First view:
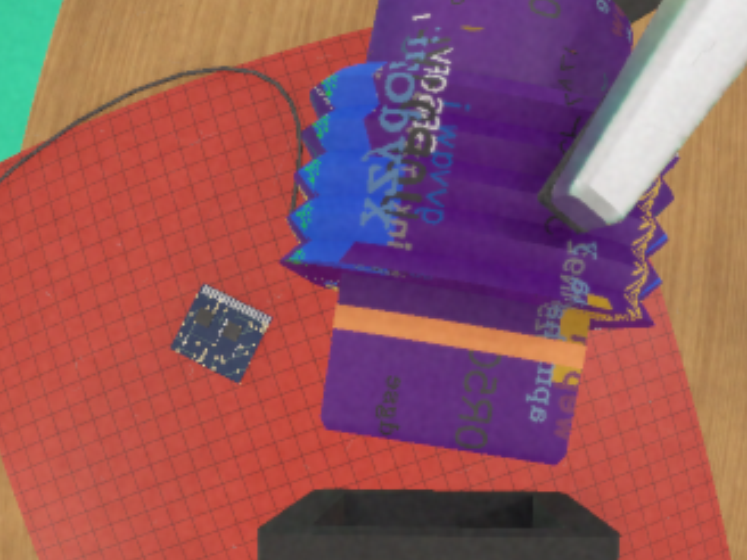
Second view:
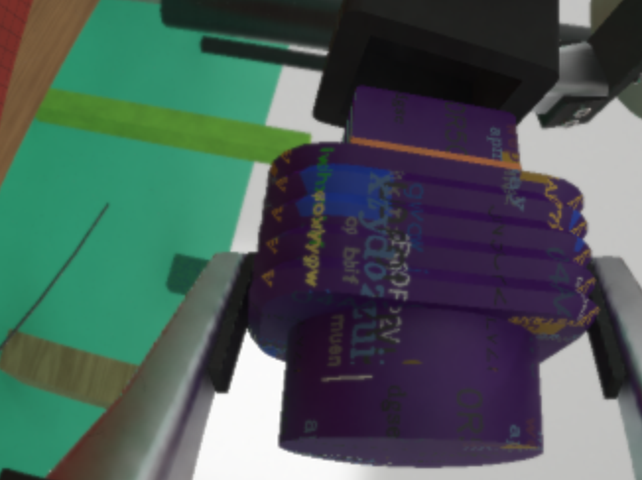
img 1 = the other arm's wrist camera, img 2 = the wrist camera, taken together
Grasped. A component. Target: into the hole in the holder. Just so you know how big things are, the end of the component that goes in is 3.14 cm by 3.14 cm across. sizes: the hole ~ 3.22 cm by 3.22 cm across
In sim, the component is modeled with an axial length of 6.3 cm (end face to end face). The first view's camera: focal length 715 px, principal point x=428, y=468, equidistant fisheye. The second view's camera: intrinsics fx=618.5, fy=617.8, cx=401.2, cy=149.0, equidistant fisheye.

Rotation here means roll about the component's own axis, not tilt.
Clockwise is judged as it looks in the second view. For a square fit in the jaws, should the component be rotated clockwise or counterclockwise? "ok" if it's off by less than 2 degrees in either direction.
Counterclockwise
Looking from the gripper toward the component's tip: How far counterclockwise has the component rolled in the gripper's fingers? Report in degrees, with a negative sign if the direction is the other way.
-15
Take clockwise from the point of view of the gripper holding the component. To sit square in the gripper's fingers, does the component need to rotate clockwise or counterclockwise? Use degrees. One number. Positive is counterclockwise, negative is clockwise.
15
